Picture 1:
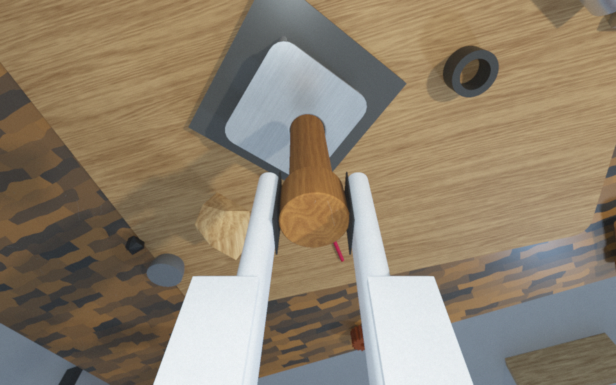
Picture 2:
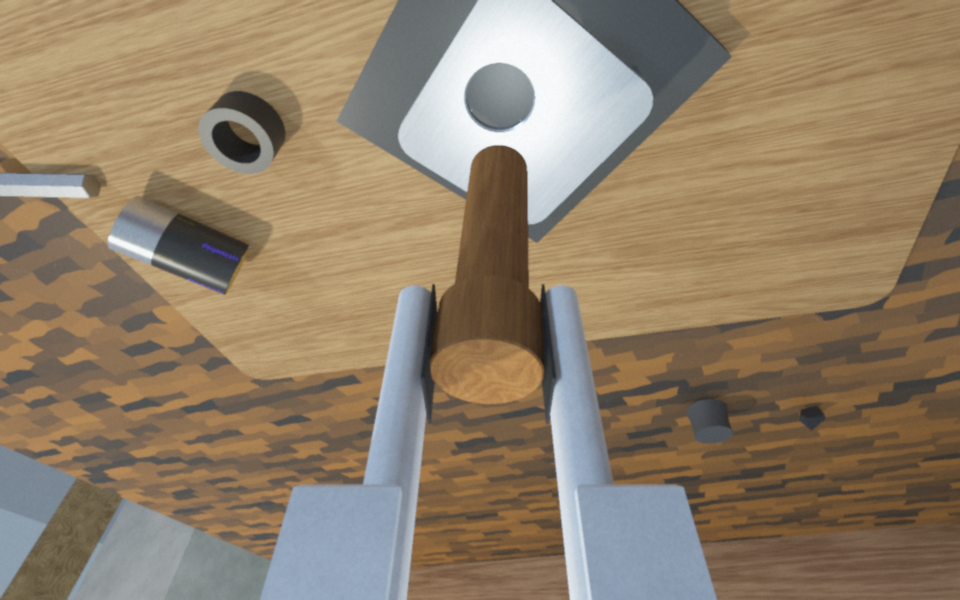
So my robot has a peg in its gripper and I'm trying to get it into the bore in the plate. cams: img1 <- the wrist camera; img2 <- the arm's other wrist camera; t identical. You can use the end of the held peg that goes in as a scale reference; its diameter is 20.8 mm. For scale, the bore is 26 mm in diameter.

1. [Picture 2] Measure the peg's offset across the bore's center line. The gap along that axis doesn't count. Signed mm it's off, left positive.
-1.6 mm
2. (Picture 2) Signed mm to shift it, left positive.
1.6 mm
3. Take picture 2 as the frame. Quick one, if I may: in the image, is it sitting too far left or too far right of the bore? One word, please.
right
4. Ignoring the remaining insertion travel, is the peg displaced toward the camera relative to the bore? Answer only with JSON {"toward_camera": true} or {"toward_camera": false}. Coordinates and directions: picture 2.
{"toward_camera": false}
